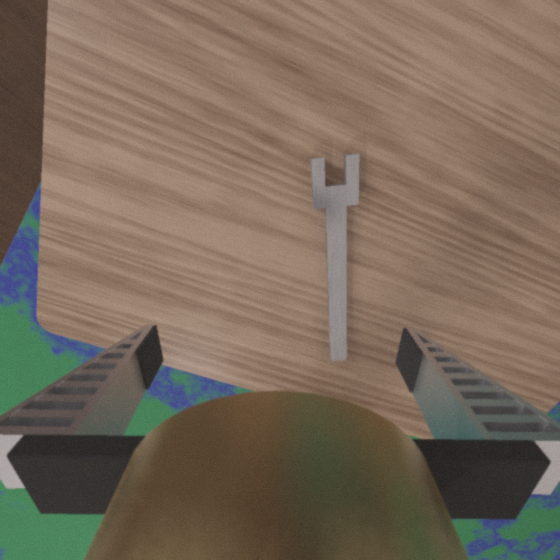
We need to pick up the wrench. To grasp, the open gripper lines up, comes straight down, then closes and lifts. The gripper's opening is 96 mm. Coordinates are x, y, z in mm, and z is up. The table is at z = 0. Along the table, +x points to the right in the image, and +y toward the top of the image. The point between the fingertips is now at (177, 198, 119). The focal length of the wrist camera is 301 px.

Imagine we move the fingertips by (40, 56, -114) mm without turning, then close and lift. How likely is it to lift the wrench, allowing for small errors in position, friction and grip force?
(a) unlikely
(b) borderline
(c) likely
b

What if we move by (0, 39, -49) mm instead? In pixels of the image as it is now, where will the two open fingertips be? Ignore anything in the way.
(182, 216) and (377, 218)

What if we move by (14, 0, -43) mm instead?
(216, 292) and (397, 294)

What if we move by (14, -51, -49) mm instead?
(226, 359) and (380, 361)

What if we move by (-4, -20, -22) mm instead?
(176, 347) and (369, 349)
